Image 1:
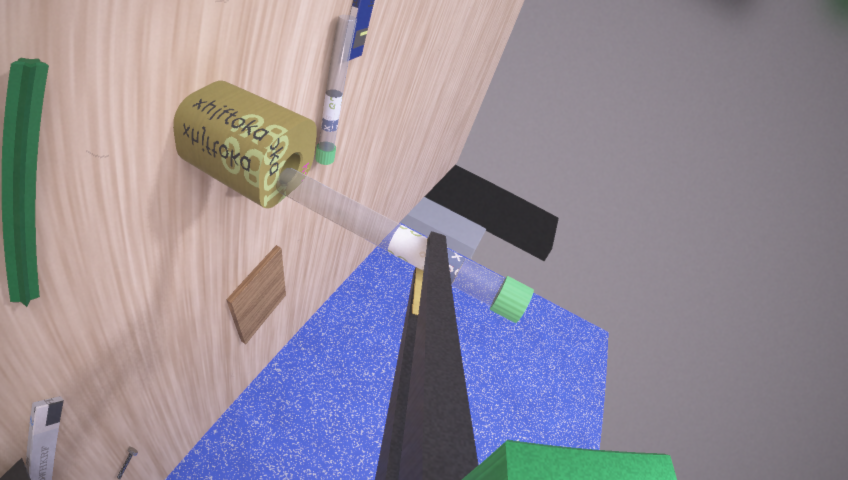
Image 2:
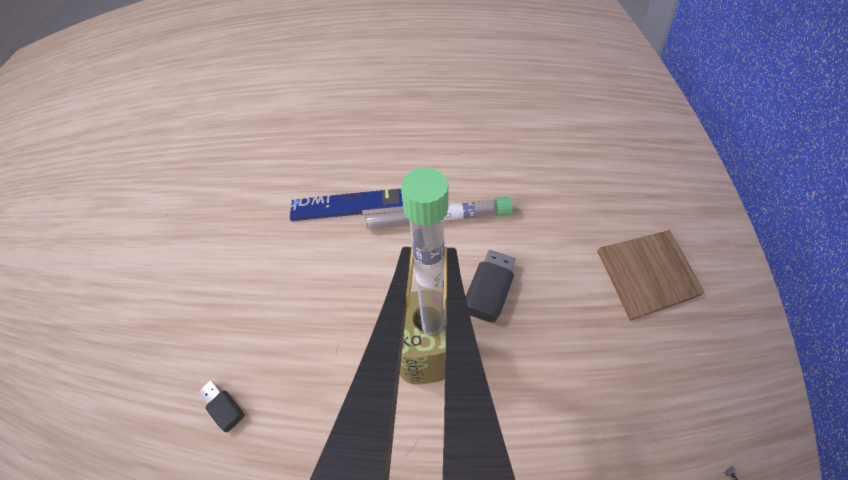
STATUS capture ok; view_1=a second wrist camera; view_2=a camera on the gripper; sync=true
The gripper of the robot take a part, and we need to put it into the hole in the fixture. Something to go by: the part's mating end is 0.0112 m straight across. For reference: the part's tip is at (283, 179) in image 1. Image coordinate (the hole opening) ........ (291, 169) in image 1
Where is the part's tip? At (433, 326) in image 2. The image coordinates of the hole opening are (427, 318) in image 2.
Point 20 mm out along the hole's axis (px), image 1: (330, 189)
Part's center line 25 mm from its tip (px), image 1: (333, 206)
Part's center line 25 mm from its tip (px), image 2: (431, 305)
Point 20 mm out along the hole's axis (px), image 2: (426, 300)
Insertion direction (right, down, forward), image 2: [0.03, 0.57, 0.82]
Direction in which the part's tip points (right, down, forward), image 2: [0.04, 0.56, 0.83]
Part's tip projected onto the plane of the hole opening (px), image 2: (433, 326)
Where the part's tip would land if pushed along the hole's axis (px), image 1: (283, 179)
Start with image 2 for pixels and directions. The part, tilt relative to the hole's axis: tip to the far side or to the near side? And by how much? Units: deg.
0°
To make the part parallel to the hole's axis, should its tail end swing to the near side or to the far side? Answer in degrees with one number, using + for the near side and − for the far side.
0
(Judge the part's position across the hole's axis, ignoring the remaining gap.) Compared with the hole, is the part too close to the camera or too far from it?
Too close
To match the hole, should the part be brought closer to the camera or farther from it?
Farther
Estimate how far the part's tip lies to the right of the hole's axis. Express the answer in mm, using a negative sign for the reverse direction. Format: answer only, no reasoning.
+3
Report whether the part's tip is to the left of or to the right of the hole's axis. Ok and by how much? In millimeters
3 mm right
